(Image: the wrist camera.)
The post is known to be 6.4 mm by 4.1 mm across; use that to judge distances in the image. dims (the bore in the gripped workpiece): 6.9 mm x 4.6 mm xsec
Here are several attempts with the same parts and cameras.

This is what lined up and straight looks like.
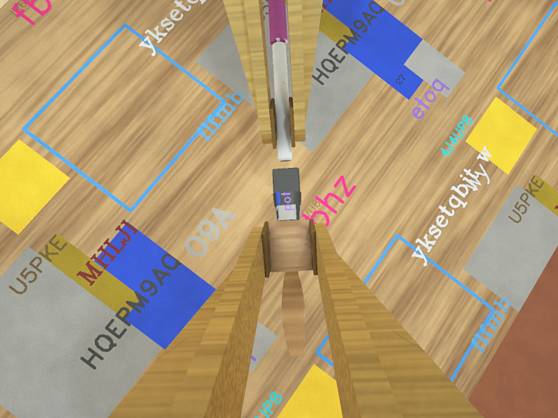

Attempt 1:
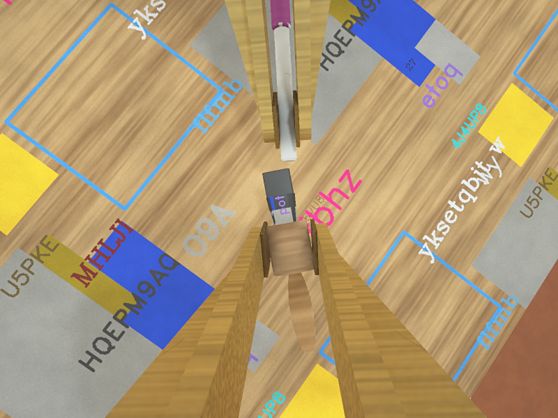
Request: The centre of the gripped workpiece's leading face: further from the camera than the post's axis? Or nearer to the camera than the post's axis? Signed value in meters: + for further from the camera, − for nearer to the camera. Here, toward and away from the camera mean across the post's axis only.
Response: 0.0061

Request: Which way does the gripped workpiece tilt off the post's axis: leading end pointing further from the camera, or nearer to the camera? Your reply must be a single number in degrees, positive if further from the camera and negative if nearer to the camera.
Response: -4

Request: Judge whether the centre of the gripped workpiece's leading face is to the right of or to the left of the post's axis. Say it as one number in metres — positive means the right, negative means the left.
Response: -0.0057

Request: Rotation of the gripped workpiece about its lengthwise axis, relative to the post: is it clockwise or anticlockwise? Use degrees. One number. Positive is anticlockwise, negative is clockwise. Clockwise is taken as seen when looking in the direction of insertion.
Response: 0
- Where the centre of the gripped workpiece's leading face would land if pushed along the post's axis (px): (275, 165)
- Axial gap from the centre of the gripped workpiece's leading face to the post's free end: 0.0030 m

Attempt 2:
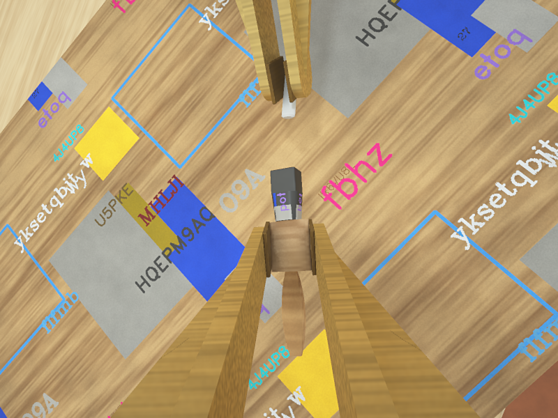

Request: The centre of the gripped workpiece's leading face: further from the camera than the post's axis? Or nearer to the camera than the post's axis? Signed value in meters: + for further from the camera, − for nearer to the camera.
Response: -0.0011

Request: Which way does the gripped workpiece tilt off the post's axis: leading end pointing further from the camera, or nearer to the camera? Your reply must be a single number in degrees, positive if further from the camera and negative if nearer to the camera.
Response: 3

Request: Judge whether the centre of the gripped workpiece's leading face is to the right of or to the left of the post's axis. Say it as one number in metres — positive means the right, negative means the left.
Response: 0.0010

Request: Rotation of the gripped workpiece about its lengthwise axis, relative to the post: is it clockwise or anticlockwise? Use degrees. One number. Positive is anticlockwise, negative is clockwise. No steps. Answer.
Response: 2
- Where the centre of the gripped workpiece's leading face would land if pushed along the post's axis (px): (290, 116)
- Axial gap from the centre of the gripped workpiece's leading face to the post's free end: 0.0253 m
